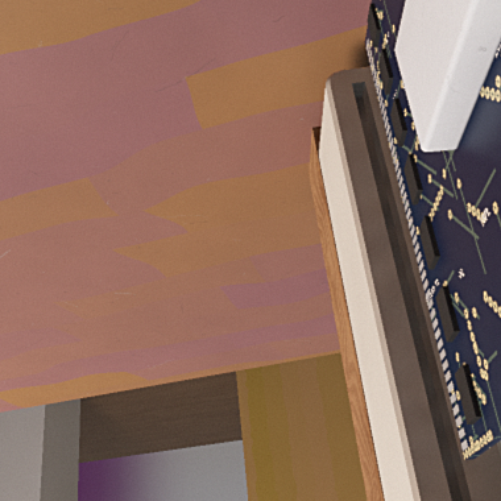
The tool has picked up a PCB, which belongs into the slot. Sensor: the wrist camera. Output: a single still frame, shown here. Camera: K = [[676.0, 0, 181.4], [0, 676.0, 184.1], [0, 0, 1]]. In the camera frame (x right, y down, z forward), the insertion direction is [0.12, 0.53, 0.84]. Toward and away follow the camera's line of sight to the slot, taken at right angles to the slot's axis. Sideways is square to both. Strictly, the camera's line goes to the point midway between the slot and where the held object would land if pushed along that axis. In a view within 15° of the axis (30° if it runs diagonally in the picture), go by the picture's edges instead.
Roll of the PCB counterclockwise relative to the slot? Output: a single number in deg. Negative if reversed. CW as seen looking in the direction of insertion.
-0.9

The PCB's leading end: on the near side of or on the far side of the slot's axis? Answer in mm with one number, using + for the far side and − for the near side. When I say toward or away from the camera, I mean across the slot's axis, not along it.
7

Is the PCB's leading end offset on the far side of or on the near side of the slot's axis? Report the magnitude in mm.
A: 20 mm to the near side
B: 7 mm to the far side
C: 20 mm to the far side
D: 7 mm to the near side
B

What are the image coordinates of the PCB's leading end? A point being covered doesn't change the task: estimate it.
(409, 213)

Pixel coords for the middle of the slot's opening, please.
(401, 259)

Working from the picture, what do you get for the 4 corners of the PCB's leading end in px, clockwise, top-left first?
(366, 50), (372, 49), (470, 443), (460, 444)

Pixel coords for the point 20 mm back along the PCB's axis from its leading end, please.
(427, 161)

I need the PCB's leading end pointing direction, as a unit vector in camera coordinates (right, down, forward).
[0.11, 0.52, 0.85]

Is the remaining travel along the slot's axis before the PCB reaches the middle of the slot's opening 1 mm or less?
No

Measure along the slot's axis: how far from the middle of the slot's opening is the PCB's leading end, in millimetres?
8 mm

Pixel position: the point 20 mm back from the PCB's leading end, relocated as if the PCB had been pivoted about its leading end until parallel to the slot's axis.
(427, 160)

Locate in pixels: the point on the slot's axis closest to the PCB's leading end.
(407, 242)

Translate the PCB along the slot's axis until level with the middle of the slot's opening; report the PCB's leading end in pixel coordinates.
(403, 230)
